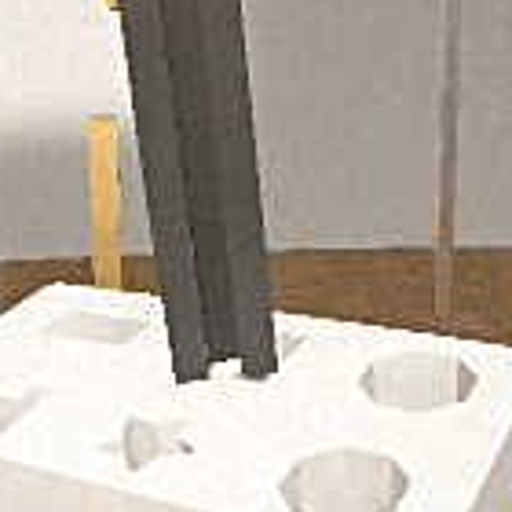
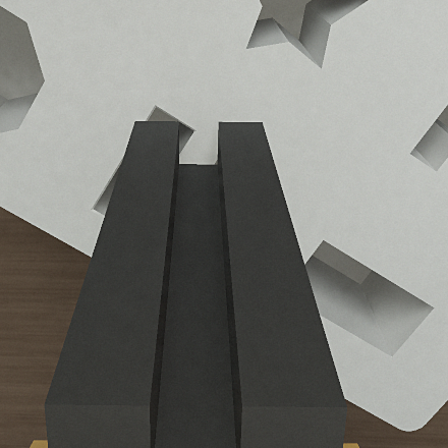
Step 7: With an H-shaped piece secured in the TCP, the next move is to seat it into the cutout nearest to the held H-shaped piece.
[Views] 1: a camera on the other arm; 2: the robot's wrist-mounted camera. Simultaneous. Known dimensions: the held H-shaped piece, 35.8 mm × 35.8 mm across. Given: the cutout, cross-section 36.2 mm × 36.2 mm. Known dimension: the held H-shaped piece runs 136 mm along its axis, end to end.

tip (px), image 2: [198, 182]
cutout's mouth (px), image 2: [176, 191]
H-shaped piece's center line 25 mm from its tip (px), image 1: [216, 290]
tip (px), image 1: [224, 354]
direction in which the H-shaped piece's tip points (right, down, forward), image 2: [0.00, -0.41, 0.91]
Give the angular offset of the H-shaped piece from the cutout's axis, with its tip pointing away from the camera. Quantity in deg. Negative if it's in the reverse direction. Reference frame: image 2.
0
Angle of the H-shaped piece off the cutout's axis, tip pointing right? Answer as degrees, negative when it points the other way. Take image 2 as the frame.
0
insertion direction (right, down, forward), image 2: [0.00, -0.41, 0.91]
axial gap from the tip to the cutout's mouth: 1.3 mm
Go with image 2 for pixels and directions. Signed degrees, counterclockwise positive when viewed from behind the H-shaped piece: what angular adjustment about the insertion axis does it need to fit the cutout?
-32
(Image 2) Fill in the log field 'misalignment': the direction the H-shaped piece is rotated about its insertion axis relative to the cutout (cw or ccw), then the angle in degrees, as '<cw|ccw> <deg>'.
ccw 32
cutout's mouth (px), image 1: [241, 350]
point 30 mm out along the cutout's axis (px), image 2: [173, 230]
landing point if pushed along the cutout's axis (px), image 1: [225, 357]
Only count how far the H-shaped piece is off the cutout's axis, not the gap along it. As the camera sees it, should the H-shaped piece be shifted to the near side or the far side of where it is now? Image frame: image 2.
the far side
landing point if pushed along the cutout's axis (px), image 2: [198, 180]
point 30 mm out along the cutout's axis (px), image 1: [232, 274]
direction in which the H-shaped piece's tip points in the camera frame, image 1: [0.10, 0.85, 0.51]
